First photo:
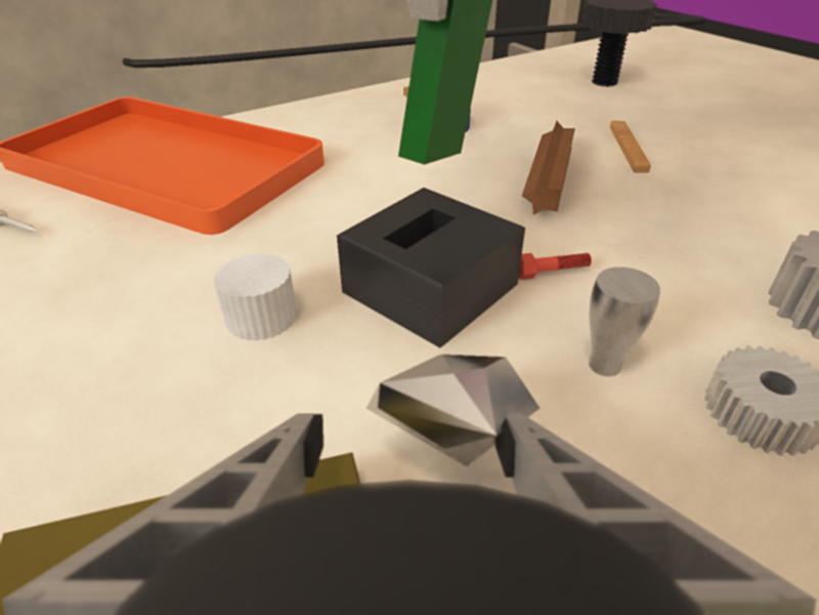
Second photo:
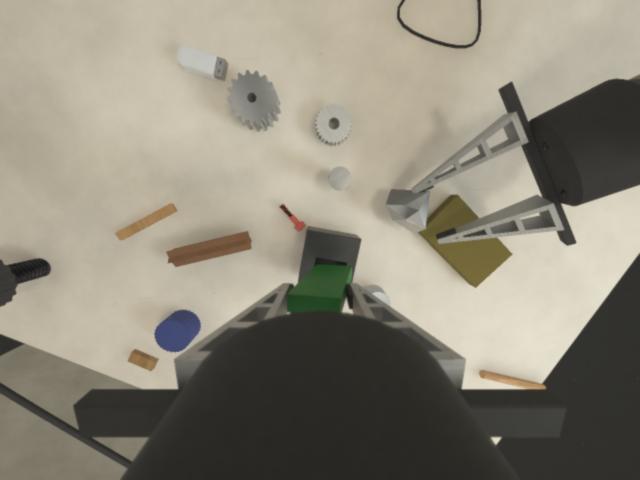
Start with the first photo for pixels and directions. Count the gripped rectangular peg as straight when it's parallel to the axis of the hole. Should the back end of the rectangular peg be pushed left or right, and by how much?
Left, 9°
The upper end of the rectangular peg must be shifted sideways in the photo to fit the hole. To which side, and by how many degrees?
Left, 9°
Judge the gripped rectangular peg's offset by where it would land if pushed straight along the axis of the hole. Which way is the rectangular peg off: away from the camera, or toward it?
toward
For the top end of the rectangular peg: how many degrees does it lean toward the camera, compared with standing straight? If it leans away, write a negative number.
-10°
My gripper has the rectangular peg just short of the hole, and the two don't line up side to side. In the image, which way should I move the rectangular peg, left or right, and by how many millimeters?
Left, 3.5 mm
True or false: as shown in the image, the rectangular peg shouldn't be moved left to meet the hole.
False
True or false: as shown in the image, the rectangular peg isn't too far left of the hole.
True
